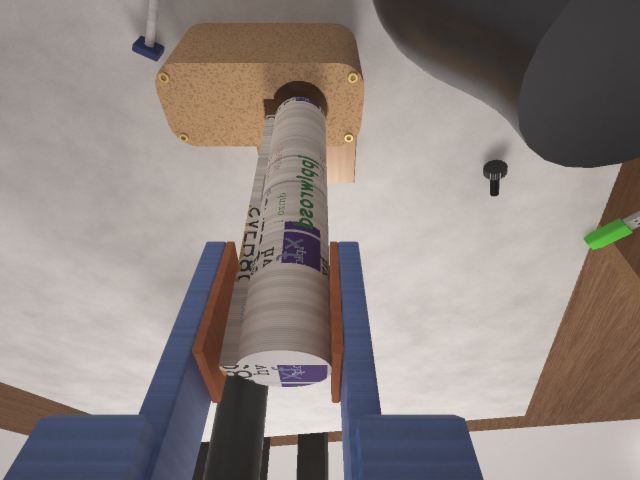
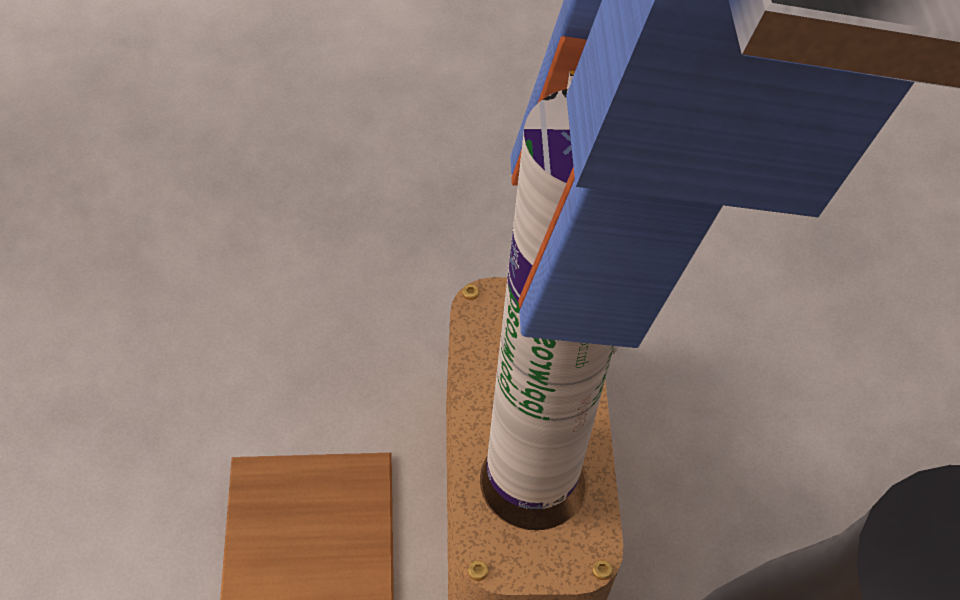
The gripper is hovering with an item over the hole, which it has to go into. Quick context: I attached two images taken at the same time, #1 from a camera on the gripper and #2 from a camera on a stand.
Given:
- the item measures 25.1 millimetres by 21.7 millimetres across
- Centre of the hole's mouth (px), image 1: [299, 109]
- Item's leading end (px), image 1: [300, 121]
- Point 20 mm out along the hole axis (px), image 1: [298, 133]
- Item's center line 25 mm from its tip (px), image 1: [298, 155]
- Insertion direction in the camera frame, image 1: [0.00, -0.75, 0.66]
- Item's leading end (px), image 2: [533, 466]
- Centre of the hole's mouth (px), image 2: [533, 481]
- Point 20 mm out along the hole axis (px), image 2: [541, 440]
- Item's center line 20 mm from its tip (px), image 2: [541, 423]
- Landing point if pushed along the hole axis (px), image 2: [530, 483]
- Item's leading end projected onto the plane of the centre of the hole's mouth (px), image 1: [301, 111]
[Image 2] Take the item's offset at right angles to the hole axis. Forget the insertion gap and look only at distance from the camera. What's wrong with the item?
Too close to the camera.
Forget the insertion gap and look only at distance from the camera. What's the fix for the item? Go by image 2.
Move it away from the camera.
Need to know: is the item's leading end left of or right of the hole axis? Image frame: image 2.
Left
